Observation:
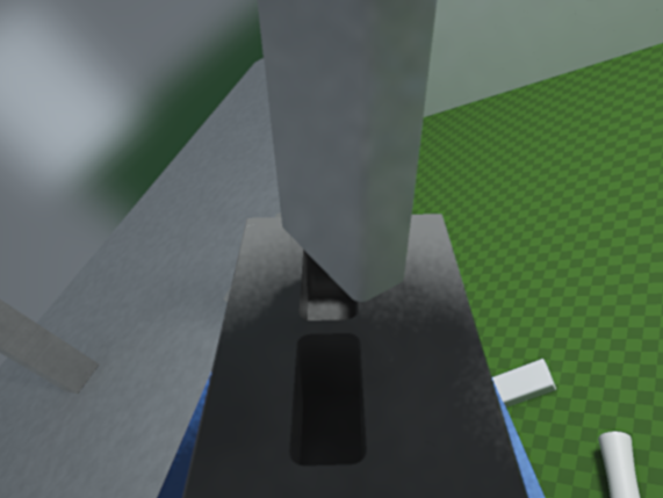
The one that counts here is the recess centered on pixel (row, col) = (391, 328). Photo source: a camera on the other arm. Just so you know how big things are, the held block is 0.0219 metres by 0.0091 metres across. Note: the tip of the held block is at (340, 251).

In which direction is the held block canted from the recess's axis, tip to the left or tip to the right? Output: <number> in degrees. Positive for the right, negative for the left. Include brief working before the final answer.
Tip at (340, 251)
30 mm back along its center line: (338, 52)
If it were straight, that would be at (335, 44)
The difference has a component of 2.5 px to the right
At about 8.77 px/mm, that's 2.5 / 8.77 = 0.3 mm
Its back end leans asin(0.3 / 30) = 1° that way, so its tip points to the left
=> -1

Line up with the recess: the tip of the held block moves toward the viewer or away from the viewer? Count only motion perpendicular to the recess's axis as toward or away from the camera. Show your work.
Tip at (340, 251), recess at (328, 391)
Gap along the axis ≈ 11.5 mm
Pushed straight in, it lands at (341, 306)
Its miss has a component of 84.2 px away from the viewer
Scale that way ≈ 4.78 px/mm
Offset = 84.2 / 4.78 = 17.6 mm
=> Toward

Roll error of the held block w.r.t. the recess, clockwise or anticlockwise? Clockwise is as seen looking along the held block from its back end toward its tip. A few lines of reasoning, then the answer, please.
Across its tip, its midline runs from (317, 261) to (361, 241)
Matched to the recess, that would run from (313, 251) to (366, 251)
So it's rolled about 34° anticlockwise
=> Anticlockwise

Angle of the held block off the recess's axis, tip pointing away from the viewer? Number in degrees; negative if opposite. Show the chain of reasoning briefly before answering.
Tip at (340, 251)
30 mm back along its center line: (338, 52)
If it were straight, that would be at (335, 44)
The difference has a component of 7.1 px toward the viewer
At about 2.59 px/mm, that's 7.1 / 2.59 = 2.7 mm
Its back end leans asin(2.7 / 30) = 5° that way, so its tip points away from the viewer
=> 5

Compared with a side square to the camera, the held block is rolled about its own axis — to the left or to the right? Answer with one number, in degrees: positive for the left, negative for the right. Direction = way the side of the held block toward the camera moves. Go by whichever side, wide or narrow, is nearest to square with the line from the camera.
-35

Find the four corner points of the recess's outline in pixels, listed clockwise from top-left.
(297, 334), (359, 332), (367, 464), (288, 466)

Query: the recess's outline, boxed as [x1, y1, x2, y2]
[288, 332, 367, 466]

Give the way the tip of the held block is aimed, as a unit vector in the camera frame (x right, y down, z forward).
[-0.01, 0.71, 0.71]

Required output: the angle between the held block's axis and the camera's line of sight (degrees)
48

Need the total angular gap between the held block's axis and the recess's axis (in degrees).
5
